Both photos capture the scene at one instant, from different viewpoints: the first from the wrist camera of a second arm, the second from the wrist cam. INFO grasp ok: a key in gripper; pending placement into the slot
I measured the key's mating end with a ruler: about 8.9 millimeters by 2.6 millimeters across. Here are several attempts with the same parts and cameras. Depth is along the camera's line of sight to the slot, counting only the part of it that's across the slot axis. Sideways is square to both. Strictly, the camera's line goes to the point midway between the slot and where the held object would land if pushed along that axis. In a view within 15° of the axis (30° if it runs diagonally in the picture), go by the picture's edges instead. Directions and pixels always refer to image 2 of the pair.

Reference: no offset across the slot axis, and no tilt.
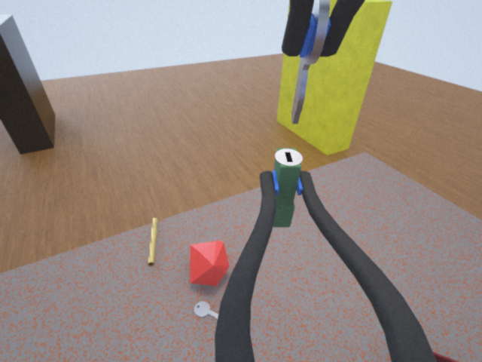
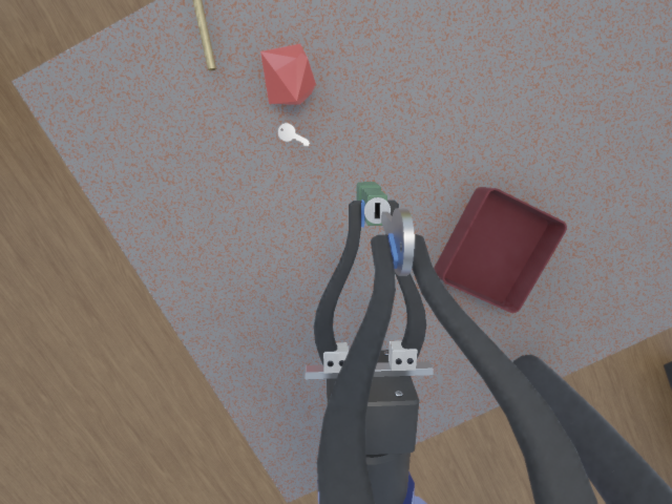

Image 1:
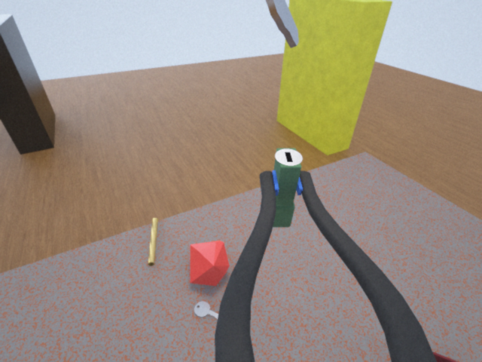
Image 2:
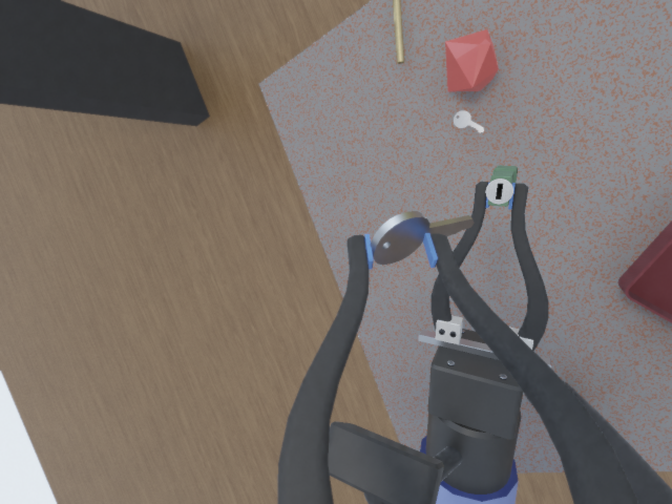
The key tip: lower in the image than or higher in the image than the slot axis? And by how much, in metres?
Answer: Lower, 0.007 m
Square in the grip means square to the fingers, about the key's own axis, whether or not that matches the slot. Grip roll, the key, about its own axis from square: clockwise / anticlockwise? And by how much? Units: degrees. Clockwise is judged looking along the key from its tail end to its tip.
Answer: Clockwise, 26°
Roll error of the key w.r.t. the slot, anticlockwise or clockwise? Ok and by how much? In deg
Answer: Clockwise, 29°
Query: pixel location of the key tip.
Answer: (470, 223)

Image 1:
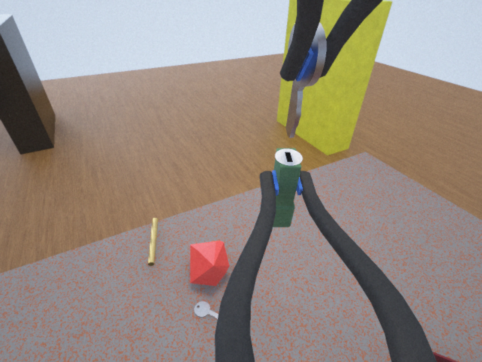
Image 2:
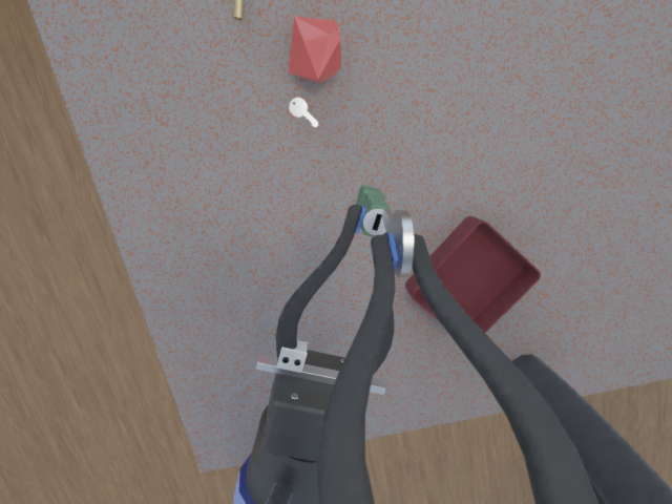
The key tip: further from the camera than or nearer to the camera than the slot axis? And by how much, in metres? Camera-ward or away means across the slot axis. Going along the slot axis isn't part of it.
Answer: Nearer, 0.004 m
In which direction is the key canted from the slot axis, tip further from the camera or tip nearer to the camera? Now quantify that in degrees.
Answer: 0°
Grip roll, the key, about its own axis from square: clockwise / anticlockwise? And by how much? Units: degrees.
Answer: 0°
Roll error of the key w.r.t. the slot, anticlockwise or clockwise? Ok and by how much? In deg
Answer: Anticlockwise, 16°
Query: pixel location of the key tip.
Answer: (384, 215)

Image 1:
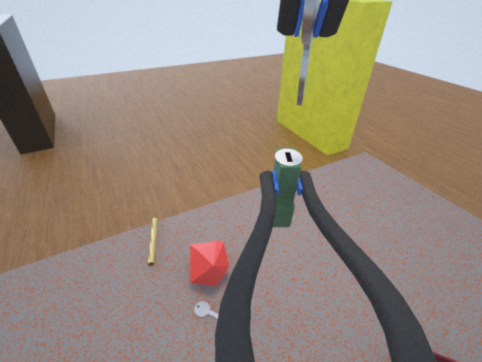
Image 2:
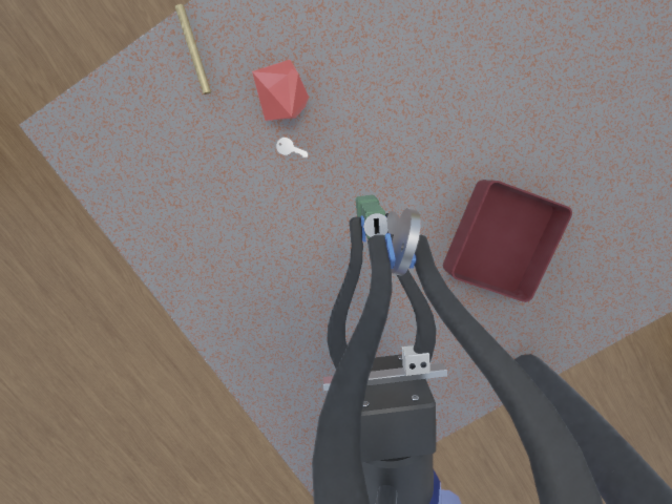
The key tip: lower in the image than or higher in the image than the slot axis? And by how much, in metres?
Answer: Higher, 0.010 m
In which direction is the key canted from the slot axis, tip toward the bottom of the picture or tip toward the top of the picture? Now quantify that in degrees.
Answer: 0°
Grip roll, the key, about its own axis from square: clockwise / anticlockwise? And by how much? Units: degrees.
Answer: Clockwise, 14°
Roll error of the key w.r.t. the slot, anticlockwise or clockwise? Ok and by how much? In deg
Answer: Clockwise, 20°
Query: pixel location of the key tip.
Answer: (389, 218)

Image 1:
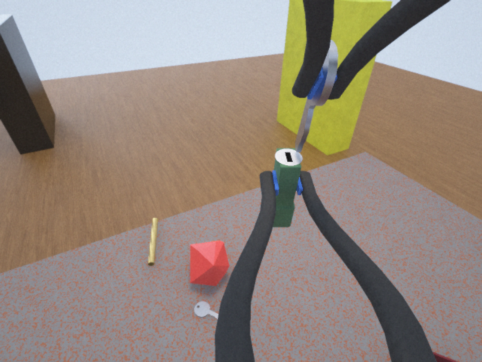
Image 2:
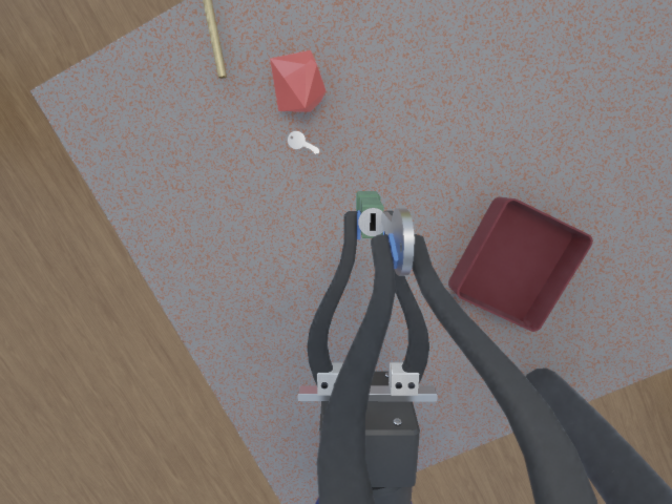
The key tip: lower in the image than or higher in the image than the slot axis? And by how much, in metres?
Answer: Higher, 0.002 m
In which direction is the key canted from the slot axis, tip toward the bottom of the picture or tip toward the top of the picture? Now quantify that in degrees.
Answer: Up, 1°
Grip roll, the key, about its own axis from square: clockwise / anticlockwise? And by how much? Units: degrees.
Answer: 0°
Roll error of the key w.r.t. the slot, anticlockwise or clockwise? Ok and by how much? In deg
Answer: 0°
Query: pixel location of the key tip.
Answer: (383, 218)
